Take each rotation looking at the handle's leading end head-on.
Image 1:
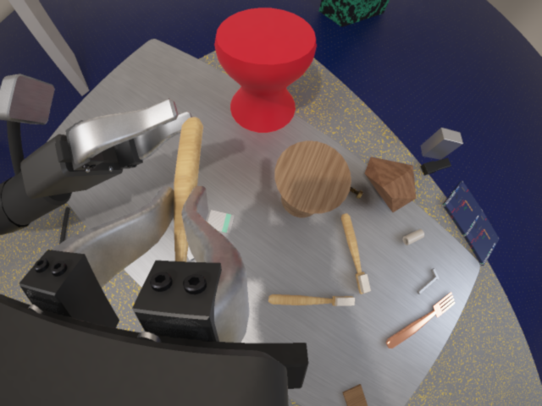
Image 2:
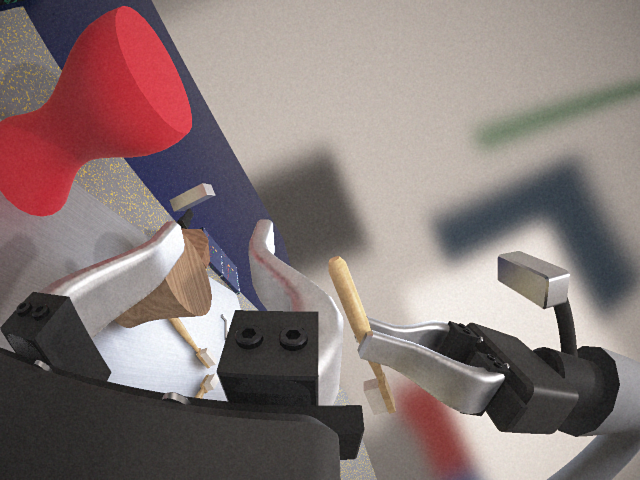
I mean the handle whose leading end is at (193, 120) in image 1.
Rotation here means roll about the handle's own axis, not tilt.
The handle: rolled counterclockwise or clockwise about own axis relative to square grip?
Clockwise
